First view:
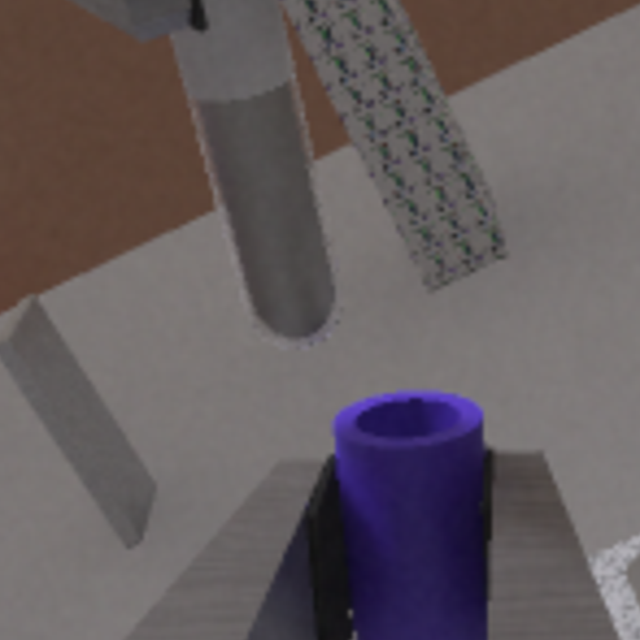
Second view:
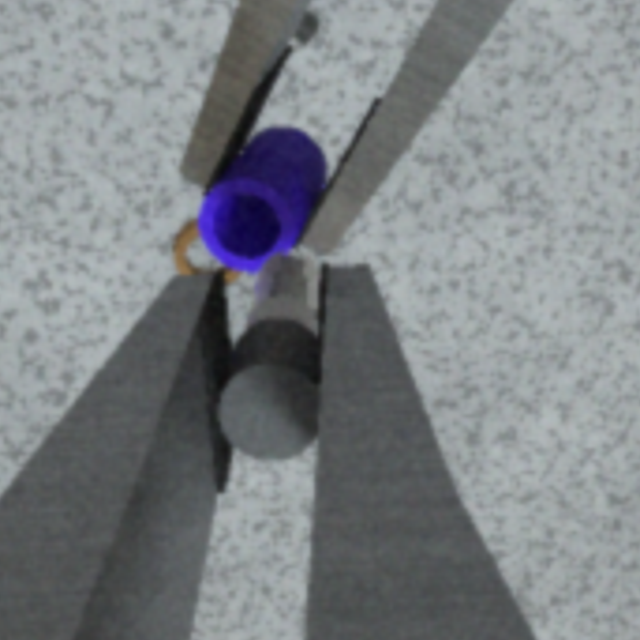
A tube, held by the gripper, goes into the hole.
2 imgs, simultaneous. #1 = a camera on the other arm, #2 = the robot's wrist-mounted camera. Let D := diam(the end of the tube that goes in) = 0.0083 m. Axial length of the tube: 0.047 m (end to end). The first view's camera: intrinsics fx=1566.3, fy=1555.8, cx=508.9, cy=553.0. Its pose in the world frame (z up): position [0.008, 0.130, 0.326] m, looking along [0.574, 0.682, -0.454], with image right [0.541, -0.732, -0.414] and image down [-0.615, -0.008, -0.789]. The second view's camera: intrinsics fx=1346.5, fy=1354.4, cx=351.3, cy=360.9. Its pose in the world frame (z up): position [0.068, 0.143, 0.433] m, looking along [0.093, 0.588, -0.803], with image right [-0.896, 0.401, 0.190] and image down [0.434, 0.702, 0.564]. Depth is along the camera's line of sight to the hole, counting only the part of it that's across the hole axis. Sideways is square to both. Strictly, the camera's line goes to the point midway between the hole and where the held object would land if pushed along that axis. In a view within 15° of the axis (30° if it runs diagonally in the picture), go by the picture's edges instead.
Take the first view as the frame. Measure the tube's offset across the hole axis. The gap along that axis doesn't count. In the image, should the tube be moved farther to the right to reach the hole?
Yes

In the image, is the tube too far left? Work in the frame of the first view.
Yes

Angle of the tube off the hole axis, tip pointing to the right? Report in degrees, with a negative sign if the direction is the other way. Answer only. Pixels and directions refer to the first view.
6

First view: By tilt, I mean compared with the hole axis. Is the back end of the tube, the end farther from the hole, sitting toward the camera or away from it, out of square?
Toward the camera
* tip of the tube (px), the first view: (304, 341)
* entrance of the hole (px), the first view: (408, 418)
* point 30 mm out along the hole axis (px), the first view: (380, 65)
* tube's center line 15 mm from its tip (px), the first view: (264, 177)
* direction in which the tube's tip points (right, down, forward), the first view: [0.13, 0.78, 0.61]
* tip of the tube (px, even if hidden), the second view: (291, 273)
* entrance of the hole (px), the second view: (246, 226)
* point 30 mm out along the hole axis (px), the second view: (182, 322)
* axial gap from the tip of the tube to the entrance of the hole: 7.8 mm
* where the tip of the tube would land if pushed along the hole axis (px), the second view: (303, 250)
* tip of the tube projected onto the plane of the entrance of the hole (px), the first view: (313, 426)

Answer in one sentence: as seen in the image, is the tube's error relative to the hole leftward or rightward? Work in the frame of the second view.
Its error is rightward.

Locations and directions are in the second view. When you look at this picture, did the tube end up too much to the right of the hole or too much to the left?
right
